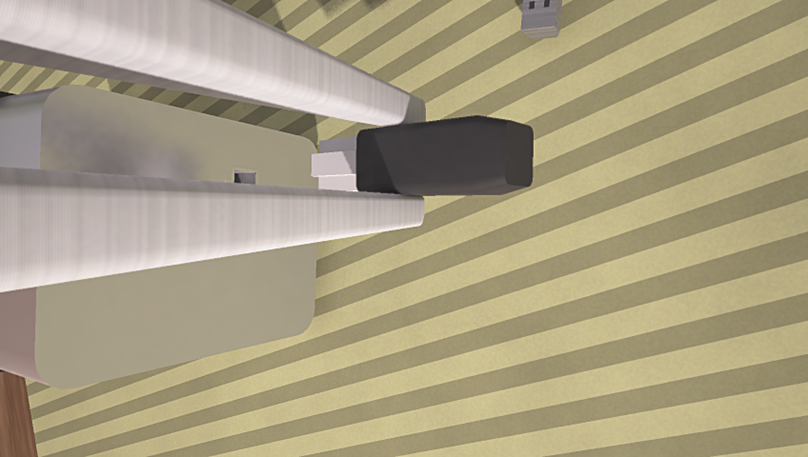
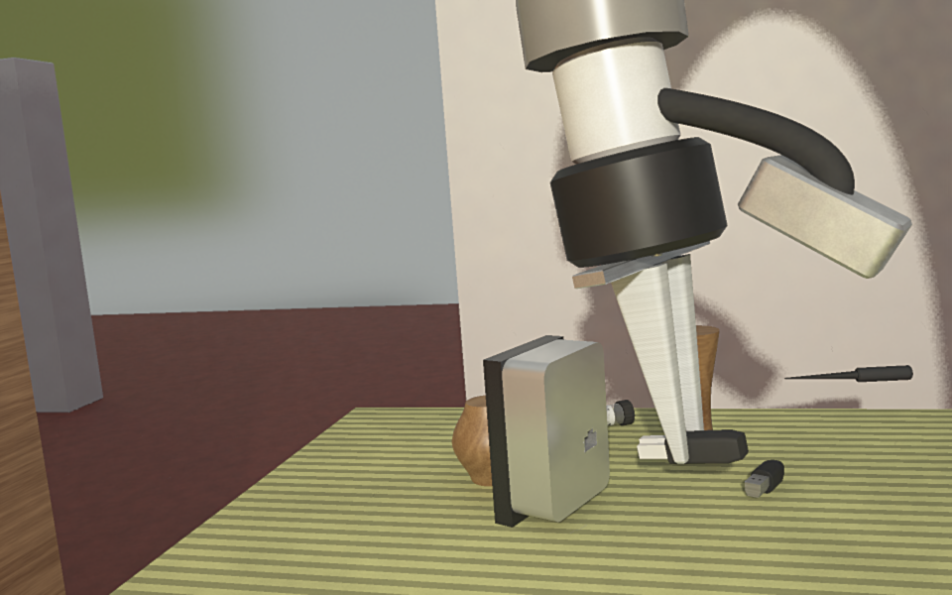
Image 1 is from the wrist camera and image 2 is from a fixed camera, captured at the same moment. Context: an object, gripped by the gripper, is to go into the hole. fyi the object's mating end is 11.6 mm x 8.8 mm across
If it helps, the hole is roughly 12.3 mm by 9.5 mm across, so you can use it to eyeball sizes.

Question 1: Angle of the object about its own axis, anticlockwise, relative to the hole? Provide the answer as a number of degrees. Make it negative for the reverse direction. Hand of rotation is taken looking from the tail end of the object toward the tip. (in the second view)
1

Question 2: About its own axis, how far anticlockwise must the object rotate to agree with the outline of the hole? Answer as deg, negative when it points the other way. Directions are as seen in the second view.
-1

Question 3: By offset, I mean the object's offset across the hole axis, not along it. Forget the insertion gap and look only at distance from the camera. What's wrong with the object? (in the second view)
Too far from the camera.

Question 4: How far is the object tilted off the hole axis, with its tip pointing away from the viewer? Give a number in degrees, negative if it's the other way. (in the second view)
4

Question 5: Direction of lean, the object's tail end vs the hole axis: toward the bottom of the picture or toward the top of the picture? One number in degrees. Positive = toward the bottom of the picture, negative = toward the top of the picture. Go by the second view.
-9

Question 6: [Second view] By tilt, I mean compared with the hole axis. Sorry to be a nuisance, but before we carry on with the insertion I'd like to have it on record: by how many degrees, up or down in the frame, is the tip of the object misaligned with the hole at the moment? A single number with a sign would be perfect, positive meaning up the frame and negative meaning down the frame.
-9°
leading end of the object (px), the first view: (328, 167)
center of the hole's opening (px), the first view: (244, 195)
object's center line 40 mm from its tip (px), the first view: (472, 157)
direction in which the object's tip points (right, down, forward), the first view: [-0.76, -0.03, 0.64]
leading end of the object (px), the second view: (643, 448)
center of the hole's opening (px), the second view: (590, 441)
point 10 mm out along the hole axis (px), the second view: (608, 444)
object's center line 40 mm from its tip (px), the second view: (721, 446)
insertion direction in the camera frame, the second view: [-0.80, -0.03, 0.60]
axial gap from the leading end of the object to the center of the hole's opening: 25 mm
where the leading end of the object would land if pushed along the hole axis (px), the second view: (597, 441)
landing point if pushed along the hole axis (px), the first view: (251, 169)

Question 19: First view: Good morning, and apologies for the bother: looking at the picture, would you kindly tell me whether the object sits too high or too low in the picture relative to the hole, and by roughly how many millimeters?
Too high, by 7 mm

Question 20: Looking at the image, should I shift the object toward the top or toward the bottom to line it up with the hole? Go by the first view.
Shift it toward the bottom of the image.
